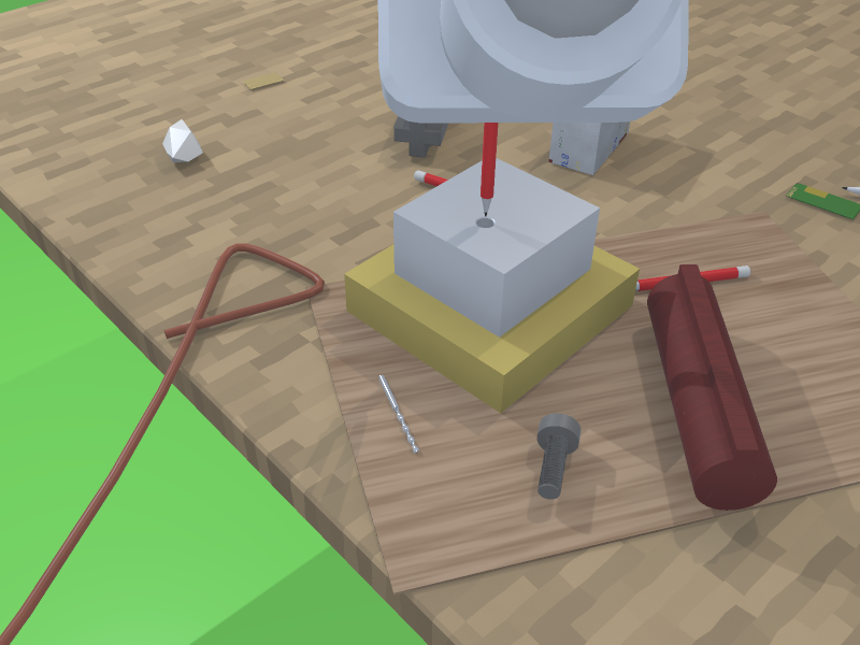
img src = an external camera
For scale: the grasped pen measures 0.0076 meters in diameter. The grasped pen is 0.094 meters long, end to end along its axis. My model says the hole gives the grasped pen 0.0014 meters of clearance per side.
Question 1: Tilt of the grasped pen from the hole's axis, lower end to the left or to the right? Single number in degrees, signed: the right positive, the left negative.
0
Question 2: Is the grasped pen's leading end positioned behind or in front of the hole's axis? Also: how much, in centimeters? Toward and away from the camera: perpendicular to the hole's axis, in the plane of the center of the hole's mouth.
behind, 0.1 cm
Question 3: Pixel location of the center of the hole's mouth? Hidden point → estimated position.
(485, 222)
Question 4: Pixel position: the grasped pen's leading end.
(485, 216)
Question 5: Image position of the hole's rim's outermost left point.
(476, 221)
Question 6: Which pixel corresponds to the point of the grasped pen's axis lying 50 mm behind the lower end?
(490, 140)
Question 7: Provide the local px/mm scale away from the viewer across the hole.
1.0
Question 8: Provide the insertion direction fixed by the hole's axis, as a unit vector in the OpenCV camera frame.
[-0.01, 0.75, 0.66]
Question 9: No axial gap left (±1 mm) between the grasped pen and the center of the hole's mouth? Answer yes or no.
no
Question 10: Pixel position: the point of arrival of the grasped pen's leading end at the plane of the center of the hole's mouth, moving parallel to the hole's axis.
(485, 221)
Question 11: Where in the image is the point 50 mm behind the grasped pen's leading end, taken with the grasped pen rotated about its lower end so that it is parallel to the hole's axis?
(490, 140)
